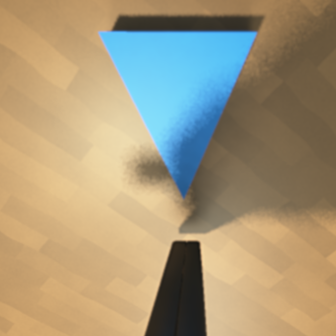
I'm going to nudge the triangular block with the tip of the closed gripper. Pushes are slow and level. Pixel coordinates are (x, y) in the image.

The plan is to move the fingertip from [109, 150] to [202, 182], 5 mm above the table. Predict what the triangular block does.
It slides, and turns counterclockwise by about 20° (seen from above).
